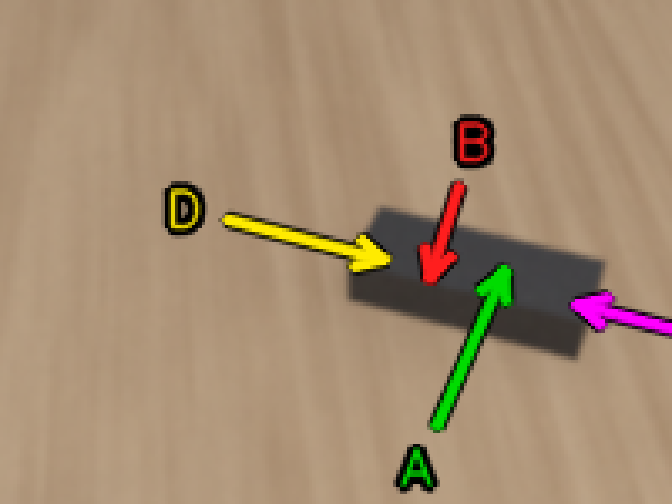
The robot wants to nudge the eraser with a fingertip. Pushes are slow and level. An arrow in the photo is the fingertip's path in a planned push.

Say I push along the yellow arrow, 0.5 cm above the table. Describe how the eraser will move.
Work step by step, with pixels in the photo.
The push goes from (228, 220) to (384, 259).
In the photo, it goes mostly right.
The center of mass is at (475, 280).
The push's line passes through the center of mass.
Pushing right, through the center of mass, slides it with almost no turn.
Answer: It slides along with almost no turn.
